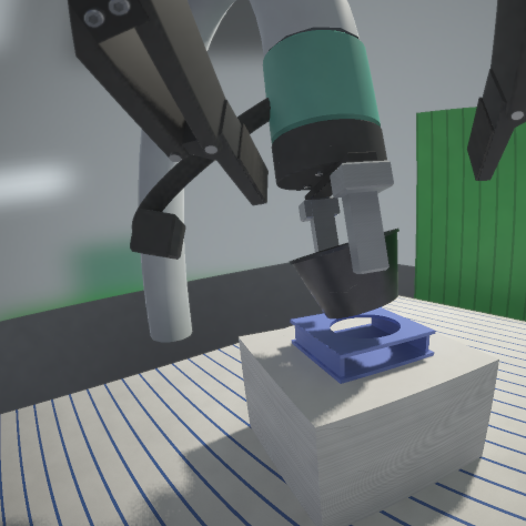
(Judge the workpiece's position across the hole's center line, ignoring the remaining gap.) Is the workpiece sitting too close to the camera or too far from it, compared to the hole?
Too close
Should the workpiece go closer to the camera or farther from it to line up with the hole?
Farther
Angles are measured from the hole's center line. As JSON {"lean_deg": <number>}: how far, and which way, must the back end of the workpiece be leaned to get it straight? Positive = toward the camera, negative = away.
{"lean_deg": 6}
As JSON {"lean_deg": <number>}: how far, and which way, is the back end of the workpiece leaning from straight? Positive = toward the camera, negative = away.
{"lean_deg": -6}
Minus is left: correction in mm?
2.0 mm
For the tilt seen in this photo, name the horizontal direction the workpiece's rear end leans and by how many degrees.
Left, 17°
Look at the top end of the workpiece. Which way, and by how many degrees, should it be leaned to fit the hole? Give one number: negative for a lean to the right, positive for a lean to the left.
-17°
